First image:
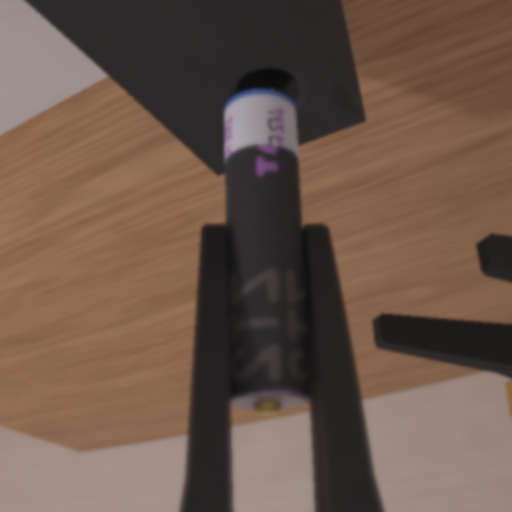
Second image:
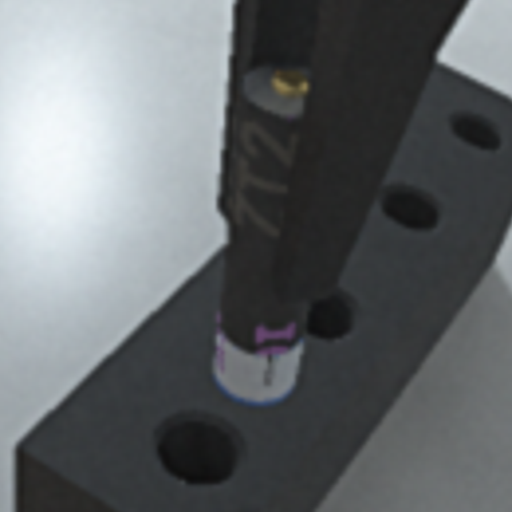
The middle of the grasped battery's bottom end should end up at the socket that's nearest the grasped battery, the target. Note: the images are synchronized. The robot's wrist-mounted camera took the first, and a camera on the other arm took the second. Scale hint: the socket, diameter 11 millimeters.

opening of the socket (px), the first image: (268, 95)
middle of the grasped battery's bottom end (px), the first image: (259, 108)
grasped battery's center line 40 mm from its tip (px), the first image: (267, 371)
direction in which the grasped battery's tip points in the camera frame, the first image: [0.02, -0.91, 0.41]
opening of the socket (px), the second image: (199, 448)
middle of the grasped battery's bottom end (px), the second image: (254, 376)
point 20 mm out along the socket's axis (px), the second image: (225, 345)
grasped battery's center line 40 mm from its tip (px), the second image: (287, 121)
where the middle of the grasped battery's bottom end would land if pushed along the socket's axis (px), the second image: (241, 422)
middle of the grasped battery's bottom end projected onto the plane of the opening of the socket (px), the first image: (256, 63)
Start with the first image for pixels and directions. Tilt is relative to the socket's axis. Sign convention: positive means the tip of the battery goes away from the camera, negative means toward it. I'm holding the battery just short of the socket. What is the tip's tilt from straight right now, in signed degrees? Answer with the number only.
-5
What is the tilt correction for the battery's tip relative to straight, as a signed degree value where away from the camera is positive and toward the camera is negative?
+5°
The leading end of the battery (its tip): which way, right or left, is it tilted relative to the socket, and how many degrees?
Right, 2°
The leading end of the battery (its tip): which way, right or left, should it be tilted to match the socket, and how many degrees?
Left, 2°
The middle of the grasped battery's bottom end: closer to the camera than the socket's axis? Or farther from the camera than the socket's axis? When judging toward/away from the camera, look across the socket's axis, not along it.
closer
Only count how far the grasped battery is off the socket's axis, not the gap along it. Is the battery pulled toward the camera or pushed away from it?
pulled
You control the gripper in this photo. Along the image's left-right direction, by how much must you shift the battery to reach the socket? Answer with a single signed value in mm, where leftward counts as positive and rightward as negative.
-1 mm
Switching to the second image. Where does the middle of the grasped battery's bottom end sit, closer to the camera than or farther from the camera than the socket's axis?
farther
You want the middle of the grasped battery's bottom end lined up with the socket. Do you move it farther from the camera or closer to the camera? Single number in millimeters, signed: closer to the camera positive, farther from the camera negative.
+6
